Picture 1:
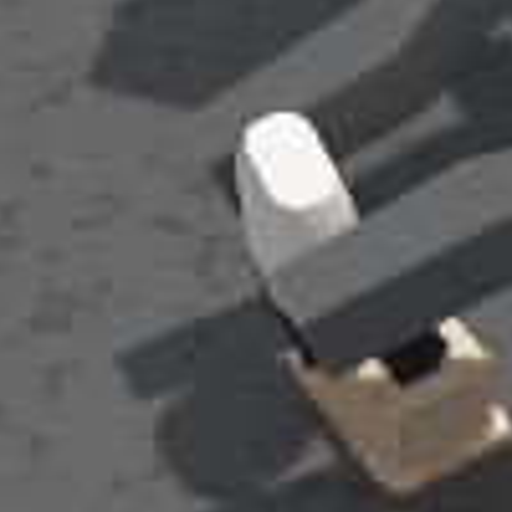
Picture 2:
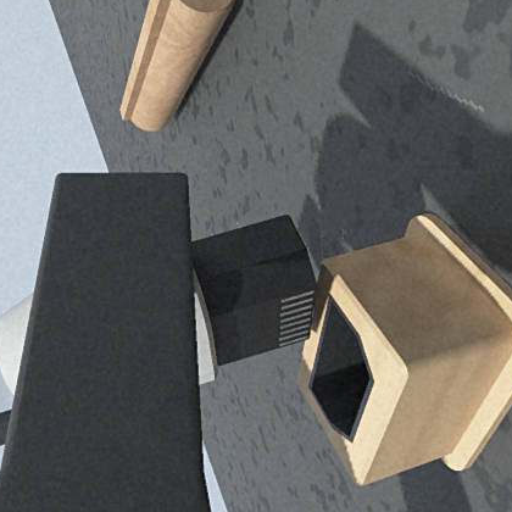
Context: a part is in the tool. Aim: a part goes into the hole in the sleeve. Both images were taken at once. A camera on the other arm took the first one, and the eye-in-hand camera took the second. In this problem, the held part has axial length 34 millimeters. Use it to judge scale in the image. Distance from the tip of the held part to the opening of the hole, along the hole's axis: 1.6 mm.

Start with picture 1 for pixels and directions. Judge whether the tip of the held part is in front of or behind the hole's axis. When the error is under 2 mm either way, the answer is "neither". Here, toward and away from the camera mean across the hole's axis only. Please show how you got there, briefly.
Picture 1: tip at (309, 311), hole at (394, 329)
Picture 2: tip at (300, 284), hole at (339, 377)
Let g be the gap along the axis, d the offset away from picture 1's camera, and s the offset to the right in picture 1
s ≈ -11.0 mm
In picture 1 it looks 3.1 mm out along the axis: 0.66 g + 0.75 d + 0.02 s = 3.1
In picture 2 it looks 0.3 mm out along the axis: 0.92 g - 0.4 d = 0.3
Solving: g = 1.6 mm, d = 3.0 mm
Answer: behind

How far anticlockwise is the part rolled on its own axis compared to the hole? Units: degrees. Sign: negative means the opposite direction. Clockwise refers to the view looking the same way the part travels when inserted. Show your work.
Across its tip, its midline runs from (281, 322) to (337, 300)
Matched to the hole, that would run from (283, 325) to (336, 297)
So it's rolled about 8° clockwise
Answer: -8

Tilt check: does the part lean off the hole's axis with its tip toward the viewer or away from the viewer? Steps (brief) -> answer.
Tip at (309, 311)
30 mm back along its center line: (293, 178)
If it were straight, that would be at (293, 149)
The difference has a component of 26.5 px toward the viewer
At about 5.65 px/mm, that's 26.5 / 5.65 = 4.7 mm
Its back end leans asin(4.7 / 30) = 9° that way, so its tip points away from the viewer
Answer: away

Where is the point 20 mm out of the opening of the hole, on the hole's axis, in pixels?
(387, 224)

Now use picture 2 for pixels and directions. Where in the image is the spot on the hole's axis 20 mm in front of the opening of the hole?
(175, 429)

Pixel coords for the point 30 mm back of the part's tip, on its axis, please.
(51, 358)

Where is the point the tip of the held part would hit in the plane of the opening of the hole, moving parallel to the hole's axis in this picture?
(312, 281)

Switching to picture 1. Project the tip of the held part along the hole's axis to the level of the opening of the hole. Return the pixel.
(310, 319)
